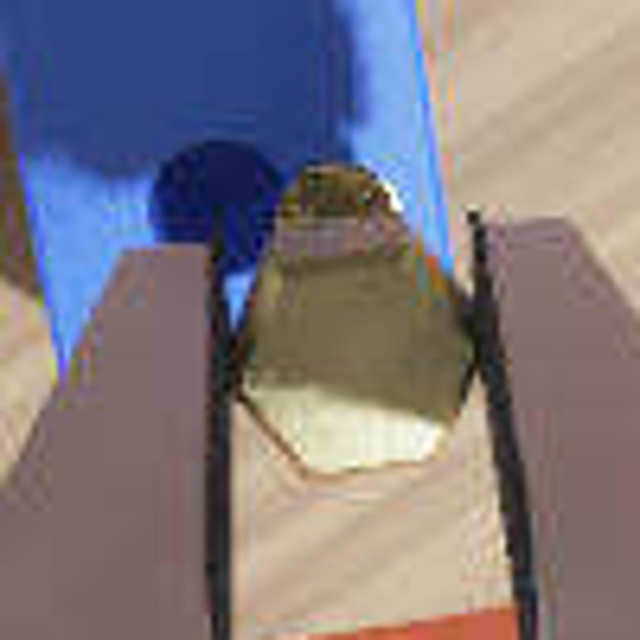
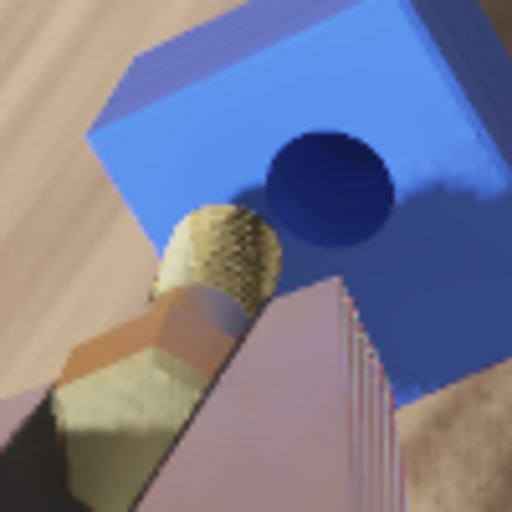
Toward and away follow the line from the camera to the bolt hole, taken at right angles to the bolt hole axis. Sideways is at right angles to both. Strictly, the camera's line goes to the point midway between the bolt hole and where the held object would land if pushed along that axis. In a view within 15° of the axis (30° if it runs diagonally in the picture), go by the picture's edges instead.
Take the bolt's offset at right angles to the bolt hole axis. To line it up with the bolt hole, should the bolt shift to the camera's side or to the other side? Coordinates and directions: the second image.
the camera's side
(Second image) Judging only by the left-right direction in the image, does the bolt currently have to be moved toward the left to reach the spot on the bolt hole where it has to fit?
No
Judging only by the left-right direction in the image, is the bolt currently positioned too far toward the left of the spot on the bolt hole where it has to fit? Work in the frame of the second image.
Yes
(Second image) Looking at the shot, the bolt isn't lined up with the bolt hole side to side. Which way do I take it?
Right
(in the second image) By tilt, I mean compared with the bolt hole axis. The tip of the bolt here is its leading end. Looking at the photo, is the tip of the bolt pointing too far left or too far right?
It's pointing too far left.
